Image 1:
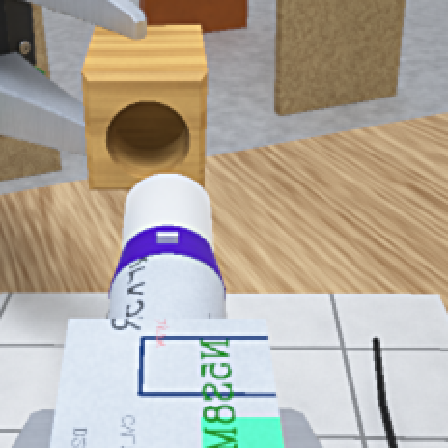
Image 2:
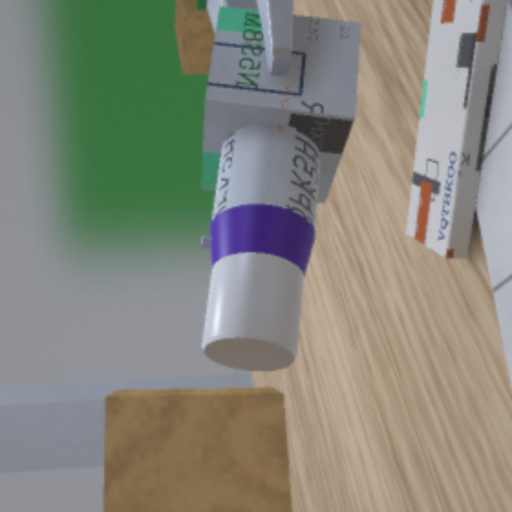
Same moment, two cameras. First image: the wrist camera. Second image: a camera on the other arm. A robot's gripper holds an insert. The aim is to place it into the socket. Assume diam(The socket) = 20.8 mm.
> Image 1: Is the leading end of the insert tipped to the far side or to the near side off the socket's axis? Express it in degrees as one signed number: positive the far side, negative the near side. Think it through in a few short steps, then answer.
Leading end at [167, 206]
50 mm back along its center line: [167, 376]
If it were straight, that would be at [168, 345]
The difference has a component of 32.6 px to the far side
At about 4.25 px/mm, that's 32.6 / 4.25 = 7.7 mm
Its tail end leans asin(7.7 / 50) = 9° that way, so its leading end points to the near side
Final answer: -9
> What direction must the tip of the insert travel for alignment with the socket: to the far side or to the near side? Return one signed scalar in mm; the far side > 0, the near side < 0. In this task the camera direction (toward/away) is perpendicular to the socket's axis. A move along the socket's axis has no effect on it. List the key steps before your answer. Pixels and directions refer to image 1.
Image 1: leading end at [167, 206], socket at [148, 141]
Image 2: leading end at [249, 355], socket at [199, 409]
Let g be the gap along the axis, d the offset away from image 1's camera, and s the offset to the right in image 1
s ≈ 5.1 mm
In image 1 it looks 15.2 mm out along the axis: 0.41 g + 0.91 d - 0.03 s = 15.2
In image 2 it looks 11.1 mm out along the axis: 0.96 g - 0.28 s = 11.1
Solving: g = 13.0 mm, d = 11.0 mm
Final answer: -11.0
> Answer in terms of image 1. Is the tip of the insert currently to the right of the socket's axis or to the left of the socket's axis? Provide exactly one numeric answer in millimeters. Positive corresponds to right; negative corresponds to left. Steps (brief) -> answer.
Leading end at [167, 206], socket at [148, 141]
Gap along the axis ≈ 13.1 mm
Pushed straight in, it lands at [167, 181]
Its miss has a component of 20.5 px right
Scale that way ≈ 4.03 px/mm
Offset = 20.5 / 4.03 = 5.1 mm
Final answer: +5.1
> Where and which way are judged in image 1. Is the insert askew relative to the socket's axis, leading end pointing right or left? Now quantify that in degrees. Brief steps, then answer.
Leading end at [167, 206]
50 mm back along its center line: [167, 376]
If it were straight, that would be at [168, 345]
The difference has a component of 0.0 px right
At about 5.56 px/mm, that's 0.0 / 5.56 = 0.0 mm
Its tail end leans asin(0.0 / 50) = 0° that way
Final answer: 0°
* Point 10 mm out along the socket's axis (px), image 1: [147, 158]
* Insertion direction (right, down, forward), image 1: [0.00, -0.50, 0.87]
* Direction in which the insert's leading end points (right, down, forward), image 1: [0.00, -0.62, 0.78]
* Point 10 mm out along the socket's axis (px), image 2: [198, 362]
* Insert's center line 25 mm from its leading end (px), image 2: [260, 252]
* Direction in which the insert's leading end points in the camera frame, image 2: [-0.13, 0.93, -0.33]
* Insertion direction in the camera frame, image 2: [0.03, 0.94, -0.34]
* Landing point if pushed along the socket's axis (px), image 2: [252, 414]
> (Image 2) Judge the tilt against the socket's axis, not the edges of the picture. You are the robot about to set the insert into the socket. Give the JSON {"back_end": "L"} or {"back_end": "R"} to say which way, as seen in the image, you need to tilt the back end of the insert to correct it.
{"back_end": "L"}
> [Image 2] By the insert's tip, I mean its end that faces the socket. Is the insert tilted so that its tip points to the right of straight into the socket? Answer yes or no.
no
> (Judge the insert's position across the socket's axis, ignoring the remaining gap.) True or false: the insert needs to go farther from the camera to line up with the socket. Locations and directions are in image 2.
False
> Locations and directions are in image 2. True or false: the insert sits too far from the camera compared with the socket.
True
